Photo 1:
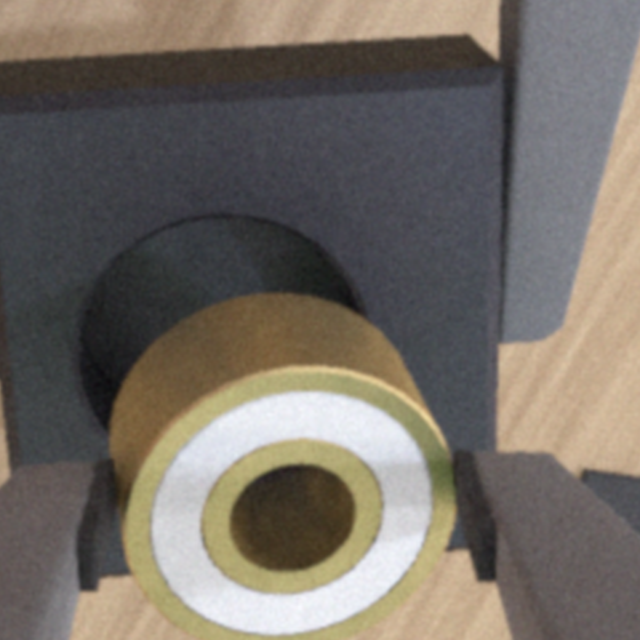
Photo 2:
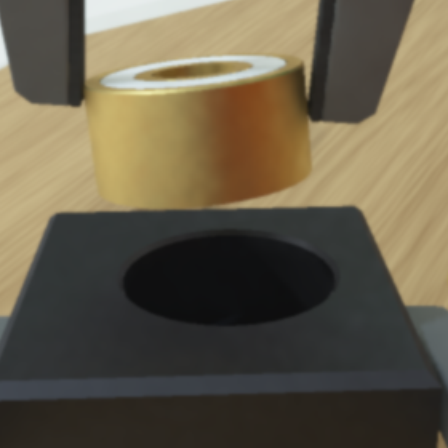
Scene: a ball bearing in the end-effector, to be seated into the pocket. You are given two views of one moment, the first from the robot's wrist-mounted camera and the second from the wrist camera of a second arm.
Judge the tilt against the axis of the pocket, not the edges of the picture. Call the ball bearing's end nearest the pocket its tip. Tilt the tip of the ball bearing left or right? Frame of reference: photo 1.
Right
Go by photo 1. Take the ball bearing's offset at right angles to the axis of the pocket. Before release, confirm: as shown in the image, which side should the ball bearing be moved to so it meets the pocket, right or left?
Left
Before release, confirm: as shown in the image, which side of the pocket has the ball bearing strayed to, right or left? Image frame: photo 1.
Right
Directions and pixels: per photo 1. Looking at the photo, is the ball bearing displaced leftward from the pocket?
No
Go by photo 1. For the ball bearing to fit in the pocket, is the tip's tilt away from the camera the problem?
No
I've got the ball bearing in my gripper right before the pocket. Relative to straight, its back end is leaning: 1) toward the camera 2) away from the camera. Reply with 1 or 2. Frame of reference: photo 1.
2
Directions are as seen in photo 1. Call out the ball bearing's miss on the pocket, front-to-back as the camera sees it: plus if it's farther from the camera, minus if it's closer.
+2.6 mm
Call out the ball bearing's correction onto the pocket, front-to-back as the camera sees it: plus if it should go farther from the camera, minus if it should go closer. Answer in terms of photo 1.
-2.6 mm
